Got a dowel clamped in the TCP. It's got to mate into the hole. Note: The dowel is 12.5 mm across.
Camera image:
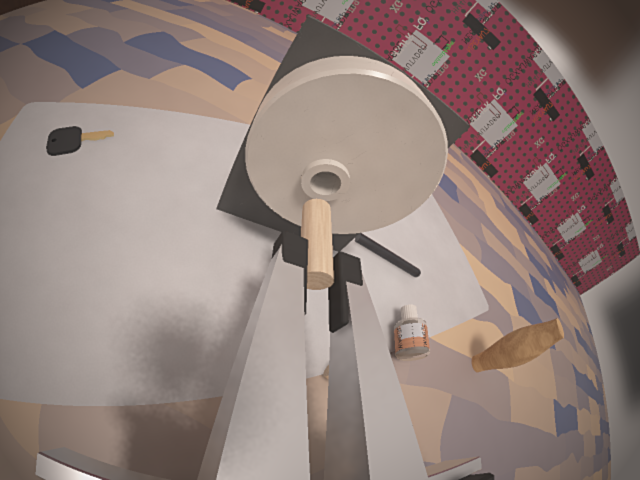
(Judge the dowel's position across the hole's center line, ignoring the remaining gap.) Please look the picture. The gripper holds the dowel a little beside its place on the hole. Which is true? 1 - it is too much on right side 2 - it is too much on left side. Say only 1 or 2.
2
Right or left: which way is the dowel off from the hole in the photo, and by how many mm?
Left, 4.0 mm
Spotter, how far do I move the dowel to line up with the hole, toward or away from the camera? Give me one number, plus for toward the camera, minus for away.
+6.9 mm
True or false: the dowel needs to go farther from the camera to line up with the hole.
False
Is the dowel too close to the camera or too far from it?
Too far
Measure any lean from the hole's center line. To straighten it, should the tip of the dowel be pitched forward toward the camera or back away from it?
The tip should be pitched forward toward the camera.
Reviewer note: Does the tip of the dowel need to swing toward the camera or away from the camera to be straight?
The tip needs to swing 3° toward the camera.
